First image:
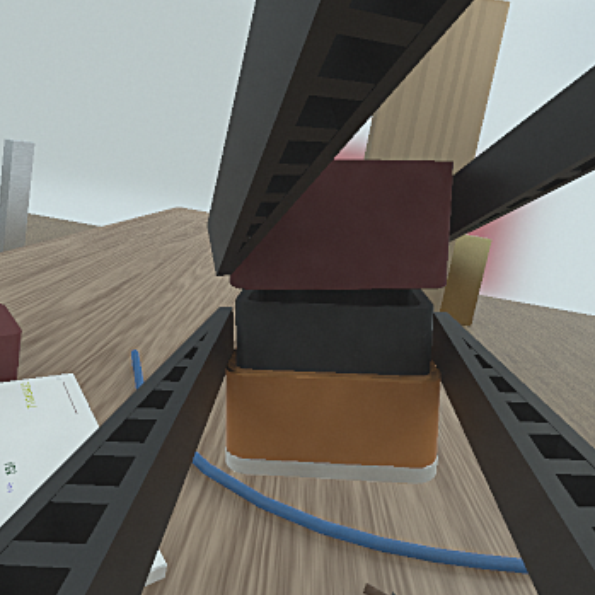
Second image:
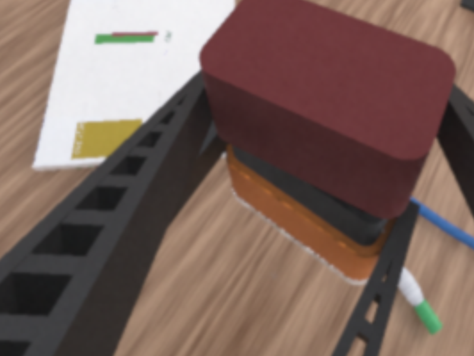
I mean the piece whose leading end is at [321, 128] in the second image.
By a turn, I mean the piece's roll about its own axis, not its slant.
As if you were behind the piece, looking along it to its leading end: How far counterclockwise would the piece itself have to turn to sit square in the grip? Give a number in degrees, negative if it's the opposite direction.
25

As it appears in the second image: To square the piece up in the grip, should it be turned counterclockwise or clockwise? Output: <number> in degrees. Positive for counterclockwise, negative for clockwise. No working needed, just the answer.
25
